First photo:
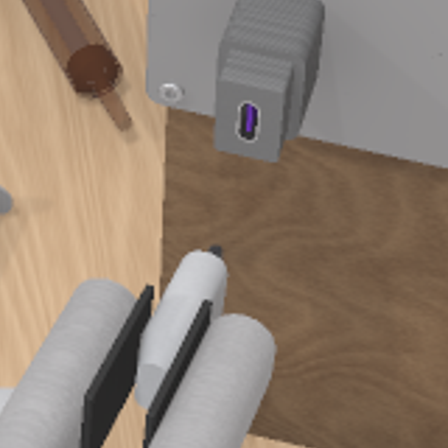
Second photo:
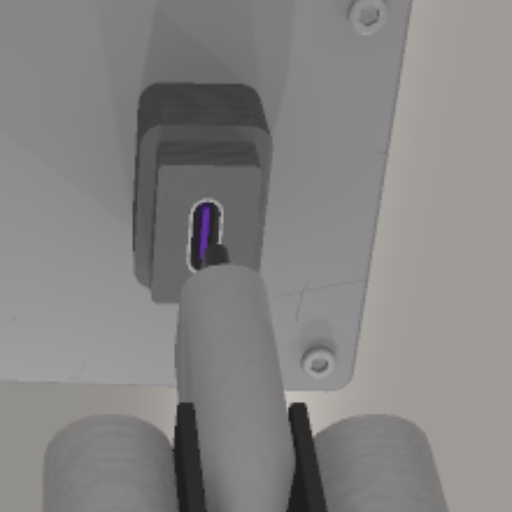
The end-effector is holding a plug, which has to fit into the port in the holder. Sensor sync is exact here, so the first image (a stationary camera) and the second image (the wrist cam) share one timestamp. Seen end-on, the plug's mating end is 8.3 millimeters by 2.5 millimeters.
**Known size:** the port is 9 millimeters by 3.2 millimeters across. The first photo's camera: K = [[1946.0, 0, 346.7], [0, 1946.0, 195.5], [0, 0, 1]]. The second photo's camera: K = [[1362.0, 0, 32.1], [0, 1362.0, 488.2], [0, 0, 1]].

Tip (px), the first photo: (214, 263)
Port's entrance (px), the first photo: (248, 121)
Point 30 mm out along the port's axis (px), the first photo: (204, 244)
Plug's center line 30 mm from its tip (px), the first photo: (161, 366)
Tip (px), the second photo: (212, 275)
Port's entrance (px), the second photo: (204, 237)
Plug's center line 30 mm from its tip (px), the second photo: (242, 500)
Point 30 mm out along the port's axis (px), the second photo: (221, 358)
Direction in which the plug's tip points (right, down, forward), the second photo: [0.00, -0.74, 0.67]
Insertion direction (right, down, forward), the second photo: [0.05, -0.56, 0.83]
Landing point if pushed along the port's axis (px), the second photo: (198, 174)
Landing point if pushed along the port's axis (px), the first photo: (253, 153)

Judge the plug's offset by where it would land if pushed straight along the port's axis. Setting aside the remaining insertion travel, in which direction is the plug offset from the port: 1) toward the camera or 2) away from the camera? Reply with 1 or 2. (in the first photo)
2

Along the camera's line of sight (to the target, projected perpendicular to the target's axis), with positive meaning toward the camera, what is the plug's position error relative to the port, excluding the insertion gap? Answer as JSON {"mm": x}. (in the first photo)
{"mm": -7.4}

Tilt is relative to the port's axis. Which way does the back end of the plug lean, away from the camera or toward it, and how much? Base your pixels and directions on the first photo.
Toward the camera, 13 degrees.

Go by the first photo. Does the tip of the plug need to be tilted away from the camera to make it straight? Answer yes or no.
no

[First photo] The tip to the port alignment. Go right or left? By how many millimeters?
Left, 2.7 mm

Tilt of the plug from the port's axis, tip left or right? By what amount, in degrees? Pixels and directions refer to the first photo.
Right, 5°

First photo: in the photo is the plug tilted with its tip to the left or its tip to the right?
right
